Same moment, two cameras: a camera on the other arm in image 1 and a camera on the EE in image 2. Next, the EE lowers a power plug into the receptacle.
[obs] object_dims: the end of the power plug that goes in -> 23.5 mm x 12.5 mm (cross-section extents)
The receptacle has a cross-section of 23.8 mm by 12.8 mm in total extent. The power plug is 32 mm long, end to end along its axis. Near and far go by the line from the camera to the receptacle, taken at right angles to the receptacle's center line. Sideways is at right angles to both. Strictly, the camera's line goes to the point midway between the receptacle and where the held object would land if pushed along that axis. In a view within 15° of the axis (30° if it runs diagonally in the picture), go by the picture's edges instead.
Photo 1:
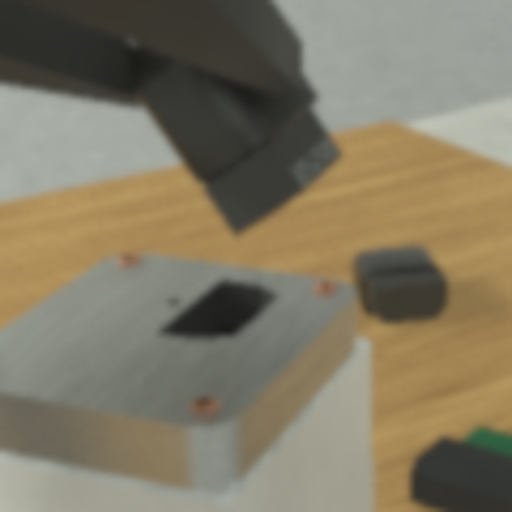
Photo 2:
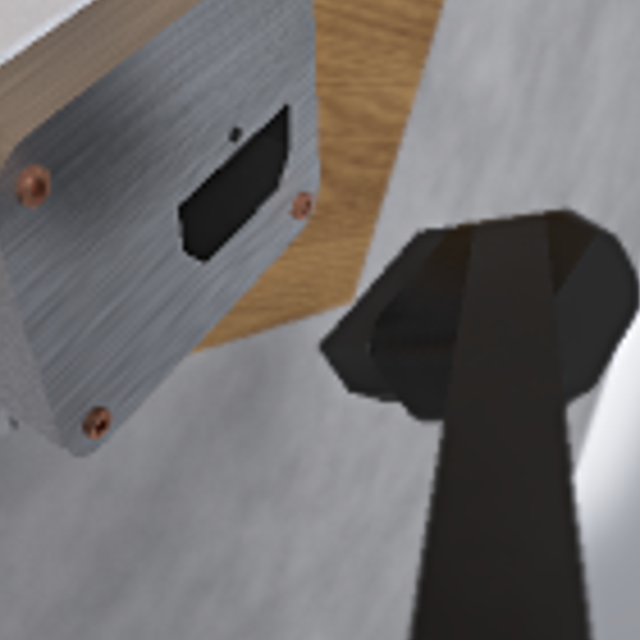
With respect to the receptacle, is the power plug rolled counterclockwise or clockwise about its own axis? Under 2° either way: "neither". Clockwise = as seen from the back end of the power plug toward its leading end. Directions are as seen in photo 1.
neither

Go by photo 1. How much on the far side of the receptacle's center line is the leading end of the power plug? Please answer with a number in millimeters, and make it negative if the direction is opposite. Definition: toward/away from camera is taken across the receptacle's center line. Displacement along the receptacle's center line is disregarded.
-5.3

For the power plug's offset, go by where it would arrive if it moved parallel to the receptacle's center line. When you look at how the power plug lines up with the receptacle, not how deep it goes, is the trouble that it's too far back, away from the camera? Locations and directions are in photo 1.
No

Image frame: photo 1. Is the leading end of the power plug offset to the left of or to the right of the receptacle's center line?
Right

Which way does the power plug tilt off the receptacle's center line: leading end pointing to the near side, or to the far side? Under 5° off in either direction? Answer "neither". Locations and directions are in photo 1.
Near side

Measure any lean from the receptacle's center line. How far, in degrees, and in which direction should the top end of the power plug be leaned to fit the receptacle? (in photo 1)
32° to the right
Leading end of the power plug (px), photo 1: [295, 191]
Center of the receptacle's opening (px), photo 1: [223, 310]
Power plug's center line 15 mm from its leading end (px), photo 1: [240, 110]
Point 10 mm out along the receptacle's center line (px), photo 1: [220, 254]
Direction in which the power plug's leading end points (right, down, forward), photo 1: [0.56, 0.80, 0.20]
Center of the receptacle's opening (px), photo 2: [239, 189]
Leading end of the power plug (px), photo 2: [392, 323]
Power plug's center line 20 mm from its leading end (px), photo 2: [513, 316]
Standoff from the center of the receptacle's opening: 22.1 mm
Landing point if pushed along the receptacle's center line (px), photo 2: [249, 260]
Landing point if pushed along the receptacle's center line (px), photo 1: [299, 320]

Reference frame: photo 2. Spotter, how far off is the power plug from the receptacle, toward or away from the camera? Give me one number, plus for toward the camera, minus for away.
-10.8 mm

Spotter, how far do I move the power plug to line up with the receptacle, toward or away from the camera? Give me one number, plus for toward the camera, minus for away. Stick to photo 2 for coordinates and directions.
+10.8 mm
